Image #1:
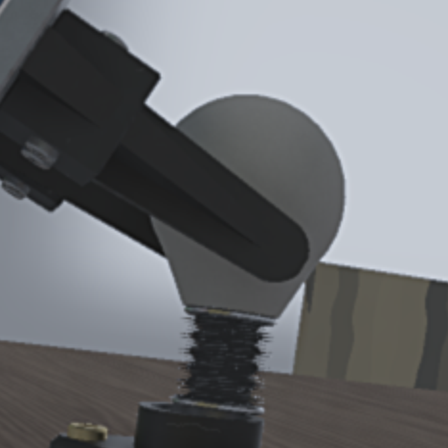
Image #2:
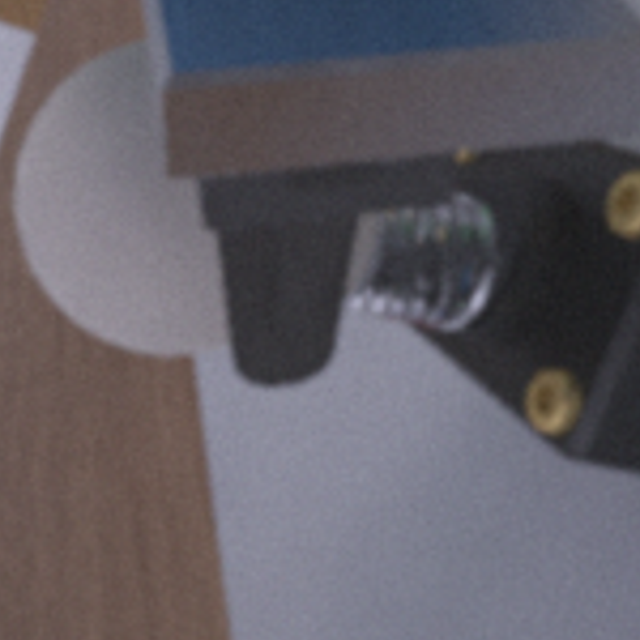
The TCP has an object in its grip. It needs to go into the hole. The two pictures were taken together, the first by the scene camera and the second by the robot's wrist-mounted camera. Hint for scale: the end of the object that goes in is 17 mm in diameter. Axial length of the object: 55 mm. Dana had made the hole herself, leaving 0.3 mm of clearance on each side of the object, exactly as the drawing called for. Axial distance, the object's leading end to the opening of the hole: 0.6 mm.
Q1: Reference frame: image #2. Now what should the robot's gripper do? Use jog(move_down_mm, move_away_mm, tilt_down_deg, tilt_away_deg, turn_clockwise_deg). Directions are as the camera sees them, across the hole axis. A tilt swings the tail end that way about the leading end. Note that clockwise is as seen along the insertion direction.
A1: jog(-2.8, -0.8, -2, 2, 0)
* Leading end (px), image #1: (217, 409)
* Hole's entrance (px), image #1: (201, 411)
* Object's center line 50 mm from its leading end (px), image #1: (257, 124)
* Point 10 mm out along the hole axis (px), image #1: (209, 353)
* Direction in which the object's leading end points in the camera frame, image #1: [-0.14, 0.99, -0.06]
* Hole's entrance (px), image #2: (473, 245)
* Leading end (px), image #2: (459, 265)
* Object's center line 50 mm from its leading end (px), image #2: (67, 170)
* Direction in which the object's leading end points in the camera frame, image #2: [0.90, 0.22, 0.38]
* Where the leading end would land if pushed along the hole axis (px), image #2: (463, 266)
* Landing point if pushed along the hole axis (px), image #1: (216, 412)
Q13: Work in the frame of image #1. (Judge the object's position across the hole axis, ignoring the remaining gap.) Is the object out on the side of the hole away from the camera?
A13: Yes
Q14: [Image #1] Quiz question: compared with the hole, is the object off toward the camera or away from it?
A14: Away from it
